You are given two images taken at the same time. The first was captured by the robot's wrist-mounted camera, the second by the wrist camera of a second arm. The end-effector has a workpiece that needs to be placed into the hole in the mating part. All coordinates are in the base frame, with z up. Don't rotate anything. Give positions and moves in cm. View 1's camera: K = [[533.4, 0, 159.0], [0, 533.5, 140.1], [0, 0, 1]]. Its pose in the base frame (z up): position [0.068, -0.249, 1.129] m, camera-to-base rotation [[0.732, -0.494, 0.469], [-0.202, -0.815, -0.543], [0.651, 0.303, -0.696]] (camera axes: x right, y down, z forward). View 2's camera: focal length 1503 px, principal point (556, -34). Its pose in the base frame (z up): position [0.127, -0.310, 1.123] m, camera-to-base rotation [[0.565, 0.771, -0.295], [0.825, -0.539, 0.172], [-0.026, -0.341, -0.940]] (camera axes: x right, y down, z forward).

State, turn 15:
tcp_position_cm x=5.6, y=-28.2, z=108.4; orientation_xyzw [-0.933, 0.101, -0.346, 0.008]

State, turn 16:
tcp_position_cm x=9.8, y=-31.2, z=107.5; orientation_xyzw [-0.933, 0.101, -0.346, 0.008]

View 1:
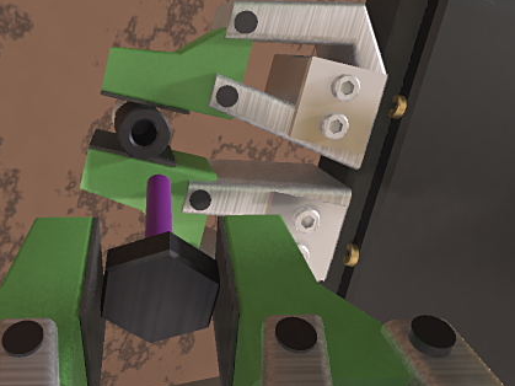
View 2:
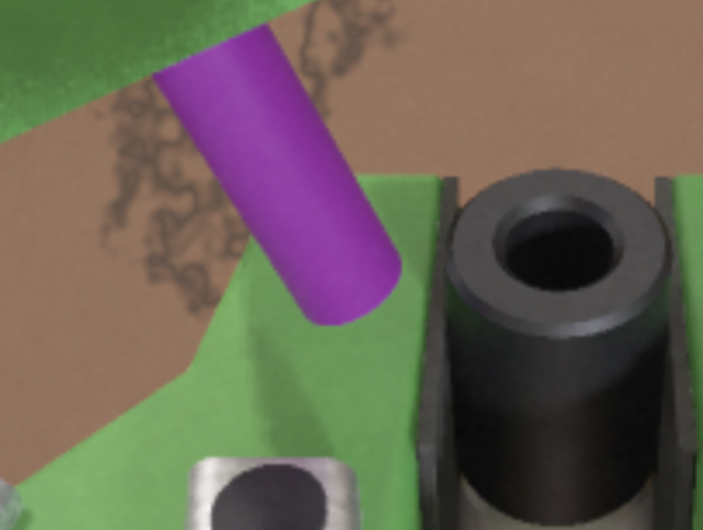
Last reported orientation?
[-0.933, 0.101, -0.346, 0.008]
